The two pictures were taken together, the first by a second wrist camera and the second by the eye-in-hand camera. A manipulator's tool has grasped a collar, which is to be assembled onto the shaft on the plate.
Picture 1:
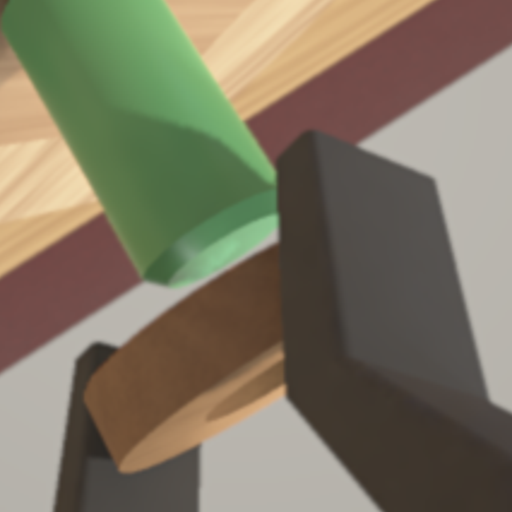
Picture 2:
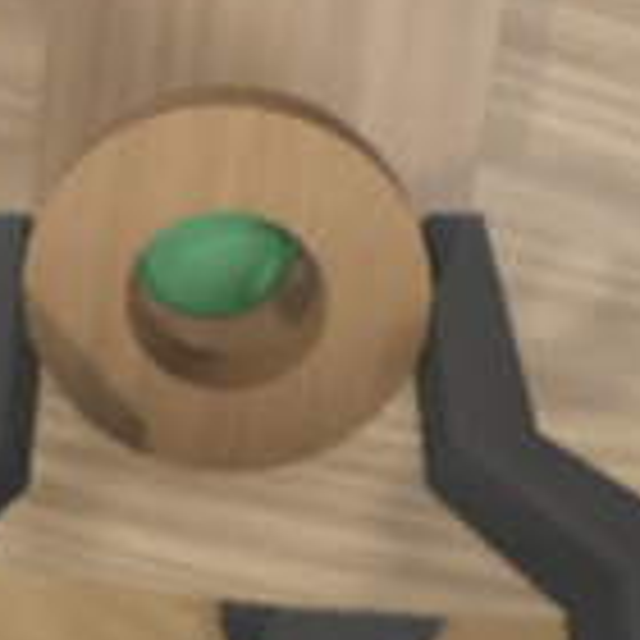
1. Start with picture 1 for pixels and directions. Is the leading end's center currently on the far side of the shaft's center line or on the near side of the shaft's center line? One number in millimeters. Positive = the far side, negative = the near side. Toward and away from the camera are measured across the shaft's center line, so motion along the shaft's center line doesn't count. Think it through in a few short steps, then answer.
Picture 1: leading end at (245, 306), shaft at (226, 252)
Picture 2: leading end at (228, 269), shaft at (211, 249)
Let g be the gap along the axis, d the offset away from picture 1's camera, and s the offset to the right in picture 1
s ≈ -1.3 mm
In picture 1 it looks 6.0 mm out along the axis: 0.98 g + 0.19 d = 6.0
In picture 2 it looks 2.0 mm out along the axis: 0.35 g - 0.67 d - 0.66 s = 2.0
Solving: g = 5.9 mm, d = 1.4 mm
Answer: 1.4
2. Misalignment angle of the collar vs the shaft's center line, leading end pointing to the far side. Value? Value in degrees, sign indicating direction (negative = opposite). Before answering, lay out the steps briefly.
If it were straight, the collar would be seen about 82° from end-on
It's seen about 79° from end-on
Its back end leans 82 - 79 = 3° to the near side, so its leading end points to the far side
Answer: 3
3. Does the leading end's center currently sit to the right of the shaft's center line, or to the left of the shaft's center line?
left
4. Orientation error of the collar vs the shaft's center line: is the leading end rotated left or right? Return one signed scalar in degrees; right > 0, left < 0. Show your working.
Leading end at (245, 306)
10 mm back along its center line: (293, 388)
If it were straight, that would be at (294, 388)
The difference has a component of 0.8 px left
At about 9.58 px/mm, that's 0.8 / 9.58 = 0.1 mm
Its back end leans asin(0.1 / 10) = 1° that way, so its leading end points right
Answer: 1
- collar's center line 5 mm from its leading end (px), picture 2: (227, 290)
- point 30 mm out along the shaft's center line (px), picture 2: (206, 377)
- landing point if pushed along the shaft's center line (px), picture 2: (228, 249)
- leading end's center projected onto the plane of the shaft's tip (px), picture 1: (217, 260)
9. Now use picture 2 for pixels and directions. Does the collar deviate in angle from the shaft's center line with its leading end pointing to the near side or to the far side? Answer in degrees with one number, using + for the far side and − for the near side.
-3
